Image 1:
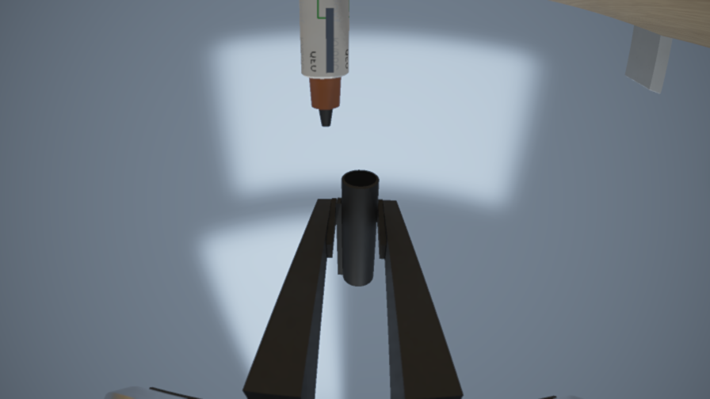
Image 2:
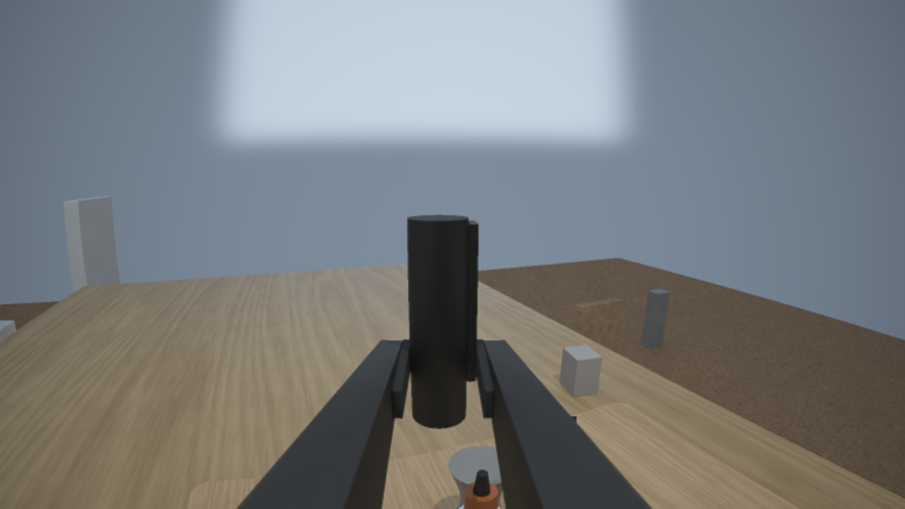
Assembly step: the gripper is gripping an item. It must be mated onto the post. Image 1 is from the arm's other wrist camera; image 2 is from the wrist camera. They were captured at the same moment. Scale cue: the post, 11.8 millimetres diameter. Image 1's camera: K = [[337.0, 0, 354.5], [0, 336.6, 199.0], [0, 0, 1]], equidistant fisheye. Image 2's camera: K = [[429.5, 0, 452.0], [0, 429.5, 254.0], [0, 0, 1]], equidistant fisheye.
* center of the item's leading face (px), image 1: (360, 178)
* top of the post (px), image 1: (326, 125)
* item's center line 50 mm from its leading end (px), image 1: (358, 266)
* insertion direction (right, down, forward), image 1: [0.01, -0.84, -0.55]
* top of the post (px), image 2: (482, 473)
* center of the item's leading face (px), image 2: (439, 414)
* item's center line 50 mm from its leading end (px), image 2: (437, 242)
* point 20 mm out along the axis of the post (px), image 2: (485, 421)
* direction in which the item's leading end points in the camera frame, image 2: [0.00, 0.98, 0.18]
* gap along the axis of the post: 22.6 mm
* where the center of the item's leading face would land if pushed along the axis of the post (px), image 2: (439, 474)
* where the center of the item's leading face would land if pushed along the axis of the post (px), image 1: (361, 126)
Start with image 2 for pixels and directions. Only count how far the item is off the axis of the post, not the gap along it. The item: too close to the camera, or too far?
Too close
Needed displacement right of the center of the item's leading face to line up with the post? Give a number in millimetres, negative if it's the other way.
13.4
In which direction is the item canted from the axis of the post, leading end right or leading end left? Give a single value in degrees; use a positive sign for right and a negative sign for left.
0
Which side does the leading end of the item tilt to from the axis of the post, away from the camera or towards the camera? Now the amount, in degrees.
0°
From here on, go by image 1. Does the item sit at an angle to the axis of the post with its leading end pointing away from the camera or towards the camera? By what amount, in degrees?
0°
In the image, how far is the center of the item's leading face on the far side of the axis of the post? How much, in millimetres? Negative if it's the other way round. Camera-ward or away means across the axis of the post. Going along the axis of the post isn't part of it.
-0.8
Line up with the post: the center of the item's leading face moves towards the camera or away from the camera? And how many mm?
away, 0.8 mm
